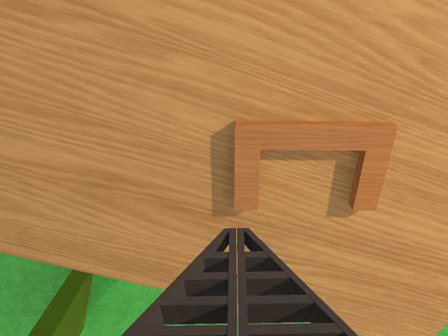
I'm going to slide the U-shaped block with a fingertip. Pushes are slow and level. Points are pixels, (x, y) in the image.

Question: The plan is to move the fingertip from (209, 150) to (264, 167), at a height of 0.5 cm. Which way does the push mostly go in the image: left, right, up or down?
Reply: right

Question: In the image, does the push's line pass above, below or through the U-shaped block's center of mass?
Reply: Below it

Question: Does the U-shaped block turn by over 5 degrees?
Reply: Yes.
